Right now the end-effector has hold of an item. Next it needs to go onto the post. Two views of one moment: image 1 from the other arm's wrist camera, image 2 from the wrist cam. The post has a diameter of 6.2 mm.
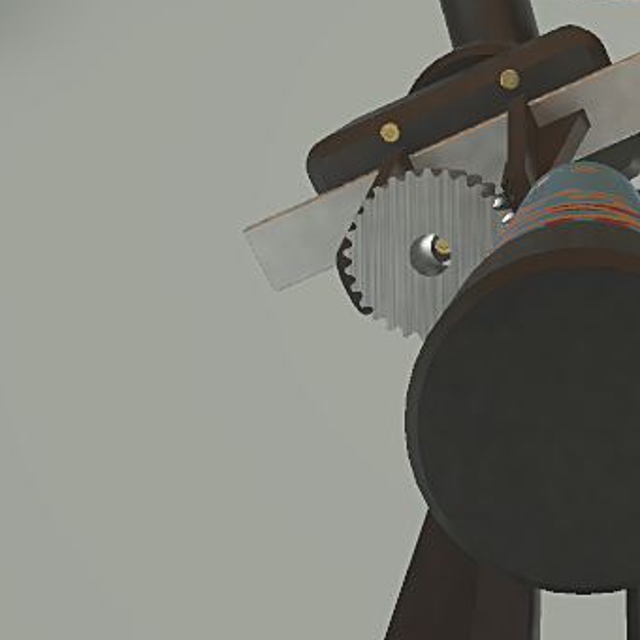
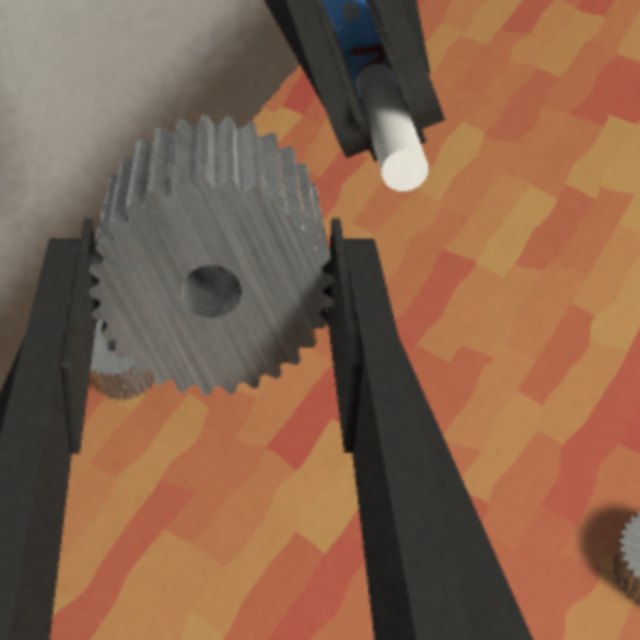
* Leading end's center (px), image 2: [212, 218]

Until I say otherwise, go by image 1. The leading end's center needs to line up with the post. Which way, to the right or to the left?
Right
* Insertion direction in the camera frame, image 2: [-0.01, -0.50, 0.87]
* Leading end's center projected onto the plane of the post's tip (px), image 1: [417, 267]
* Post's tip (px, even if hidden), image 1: [583, 199]
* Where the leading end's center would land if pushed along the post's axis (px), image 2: [212, 174]

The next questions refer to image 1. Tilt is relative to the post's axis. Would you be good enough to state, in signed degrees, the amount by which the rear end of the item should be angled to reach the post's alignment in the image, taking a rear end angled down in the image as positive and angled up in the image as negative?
-3.5°

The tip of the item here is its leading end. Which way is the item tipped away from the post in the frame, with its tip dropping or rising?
rising
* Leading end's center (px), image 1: [430, 255]
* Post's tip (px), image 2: [404, 170]
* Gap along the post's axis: 12.1 mm
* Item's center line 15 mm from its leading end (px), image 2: [211, 273]

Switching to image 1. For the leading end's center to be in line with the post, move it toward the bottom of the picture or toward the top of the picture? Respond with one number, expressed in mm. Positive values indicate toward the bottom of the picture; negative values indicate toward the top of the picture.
-9.9

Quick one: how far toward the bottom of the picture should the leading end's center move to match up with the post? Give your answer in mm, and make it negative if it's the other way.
-9.9
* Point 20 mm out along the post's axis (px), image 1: [583, 188]
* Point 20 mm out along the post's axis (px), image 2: [429, 245]

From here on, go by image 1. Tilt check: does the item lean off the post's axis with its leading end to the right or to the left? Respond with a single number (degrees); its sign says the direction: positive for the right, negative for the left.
-1.4

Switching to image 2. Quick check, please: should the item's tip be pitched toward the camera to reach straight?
Yes

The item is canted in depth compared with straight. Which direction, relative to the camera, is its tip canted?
Away from the camera

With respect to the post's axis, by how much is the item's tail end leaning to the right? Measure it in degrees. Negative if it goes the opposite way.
0.5
